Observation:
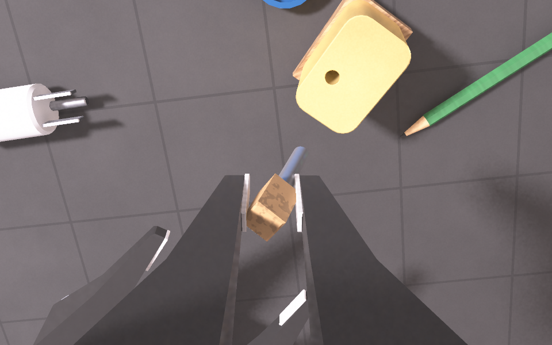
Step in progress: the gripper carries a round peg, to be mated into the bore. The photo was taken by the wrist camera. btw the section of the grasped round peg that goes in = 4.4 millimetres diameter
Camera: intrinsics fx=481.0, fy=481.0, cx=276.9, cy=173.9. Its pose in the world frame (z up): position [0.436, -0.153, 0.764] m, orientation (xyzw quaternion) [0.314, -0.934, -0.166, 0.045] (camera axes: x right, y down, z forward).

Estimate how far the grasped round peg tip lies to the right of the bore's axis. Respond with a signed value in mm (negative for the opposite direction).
-6.4
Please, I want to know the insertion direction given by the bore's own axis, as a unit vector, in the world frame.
[0.01, -0.19, -0.98]
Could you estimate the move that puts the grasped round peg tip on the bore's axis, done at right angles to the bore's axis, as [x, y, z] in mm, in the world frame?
[-5.1, -4.0, 0.7]
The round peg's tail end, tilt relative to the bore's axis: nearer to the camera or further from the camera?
Further
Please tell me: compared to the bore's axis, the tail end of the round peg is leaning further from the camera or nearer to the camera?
Further
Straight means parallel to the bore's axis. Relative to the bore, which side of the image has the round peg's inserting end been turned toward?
Right
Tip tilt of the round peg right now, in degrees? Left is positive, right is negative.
-9.9°
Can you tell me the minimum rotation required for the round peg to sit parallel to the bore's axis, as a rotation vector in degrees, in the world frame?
[7, -7, 1]
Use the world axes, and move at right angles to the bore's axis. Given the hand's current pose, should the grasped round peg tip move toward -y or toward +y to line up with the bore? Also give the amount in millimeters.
-y, 4.0 mm
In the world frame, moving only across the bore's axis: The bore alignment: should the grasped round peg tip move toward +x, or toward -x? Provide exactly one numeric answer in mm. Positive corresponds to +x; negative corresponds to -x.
-5.1
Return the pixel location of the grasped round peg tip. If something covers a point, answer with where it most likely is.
(301, 152)
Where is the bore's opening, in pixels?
(332, 77)
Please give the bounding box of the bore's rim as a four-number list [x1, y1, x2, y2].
[324, 70, 339, 84]
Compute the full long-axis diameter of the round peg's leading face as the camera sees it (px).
11 px
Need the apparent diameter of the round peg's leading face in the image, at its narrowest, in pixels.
10 px
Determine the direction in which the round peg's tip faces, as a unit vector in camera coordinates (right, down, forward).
[0.30, -0.49, 0.82]
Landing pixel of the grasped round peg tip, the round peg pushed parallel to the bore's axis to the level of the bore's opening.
(315, 77)
